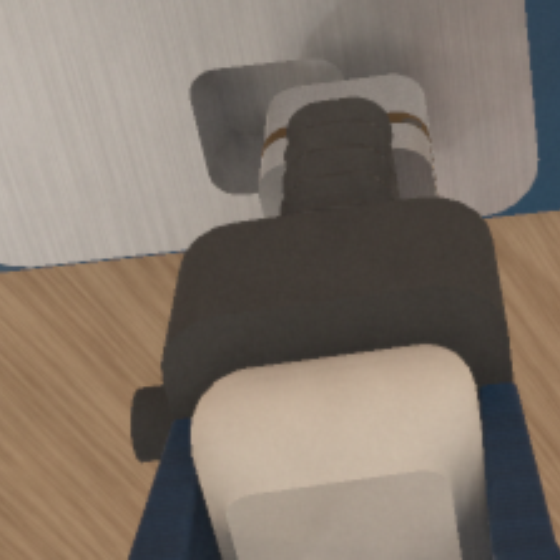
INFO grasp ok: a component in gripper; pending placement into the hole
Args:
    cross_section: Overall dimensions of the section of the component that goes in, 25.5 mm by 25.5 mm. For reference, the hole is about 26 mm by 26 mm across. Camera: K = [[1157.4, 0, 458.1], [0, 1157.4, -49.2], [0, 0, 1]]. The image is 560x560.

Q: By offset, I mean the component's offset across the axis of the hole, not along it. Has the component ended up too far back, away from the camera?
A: No
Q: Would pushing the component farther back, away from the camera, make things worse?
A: No
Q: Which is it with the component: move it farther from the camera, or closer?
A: Move it farther from the camera, 2.8 mm.
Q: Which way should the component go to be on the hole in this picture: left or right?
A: left
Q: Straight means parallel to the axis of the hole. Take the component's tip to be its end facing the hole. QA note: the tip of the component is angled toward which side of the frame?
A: Left
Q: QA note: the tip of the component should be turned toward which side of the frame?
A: Right
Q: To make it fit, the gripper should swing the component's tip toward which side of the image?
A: Right
